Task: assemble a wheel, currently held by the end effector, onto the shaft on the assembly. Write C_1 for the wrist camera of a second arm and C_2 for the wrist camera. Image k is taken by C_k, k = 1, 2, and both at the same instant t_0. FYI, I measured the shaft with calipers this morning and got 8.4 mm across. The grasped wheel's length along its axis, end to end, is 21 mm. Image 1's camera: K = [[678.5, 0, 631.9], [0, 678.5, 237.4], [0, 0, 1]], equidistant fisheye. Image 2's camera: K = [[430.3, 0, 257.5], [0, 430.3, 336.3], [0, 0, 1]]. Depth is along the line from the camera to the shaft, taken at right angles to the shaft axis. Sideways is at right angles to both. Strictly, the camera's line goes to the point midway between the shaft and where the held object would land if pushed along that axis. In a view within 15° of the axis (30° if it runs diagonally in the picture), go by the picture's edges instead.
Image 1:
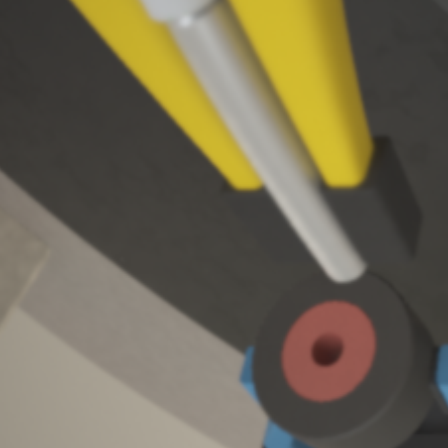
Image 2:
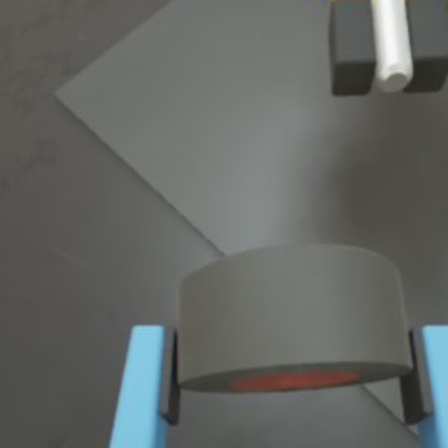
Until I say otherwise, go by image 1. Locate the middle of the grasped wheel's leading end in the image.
(327, 349)
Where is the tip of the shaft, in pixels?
(349, 264)
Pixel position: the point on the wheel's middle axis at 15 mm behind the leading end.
(351, 369)
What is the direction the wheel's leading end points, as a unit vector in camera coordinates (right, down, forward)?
[-0.05, -0.50, -0.86]
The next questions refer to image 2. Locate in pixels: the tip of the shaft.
(394, 82)
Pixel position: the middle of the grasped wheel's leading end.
(286, 288)
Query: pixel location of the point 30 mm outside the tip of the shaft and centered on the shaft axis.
(406, 192)
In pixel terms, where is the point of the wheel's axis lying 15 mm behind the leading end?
(291, 355)
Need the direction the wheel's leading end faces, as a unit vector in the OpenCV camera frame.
[-0.06, -0.97, 0.22]
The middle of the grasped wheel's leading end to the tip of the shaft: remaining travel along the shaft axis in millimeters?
50.3 mm
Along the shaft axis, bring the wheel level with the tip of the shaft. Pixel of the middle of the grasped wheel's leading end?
(282, 101)
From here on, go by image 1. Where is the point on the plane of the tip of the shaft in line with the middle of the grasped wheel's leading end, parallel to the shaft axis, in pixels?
(233, 244)
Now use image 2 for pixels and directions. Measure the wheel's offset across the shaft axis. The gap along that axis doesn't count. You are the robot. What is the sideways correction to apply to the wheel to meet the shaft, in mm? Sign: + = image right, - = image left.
+27.3 mm
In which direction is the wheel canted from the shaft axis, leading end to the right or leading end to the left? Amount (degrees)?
3° left
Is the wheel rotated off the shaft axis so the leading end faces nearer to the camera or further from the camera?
Nearer
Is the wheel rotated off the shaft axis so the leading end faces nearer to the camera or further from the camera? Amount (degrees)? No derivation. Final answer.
3° nearer
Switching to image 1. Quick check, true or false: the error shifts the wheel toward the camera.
False
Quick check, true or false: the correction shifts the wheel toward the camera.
True
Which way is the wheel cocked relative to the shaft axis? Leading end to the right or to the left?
Left
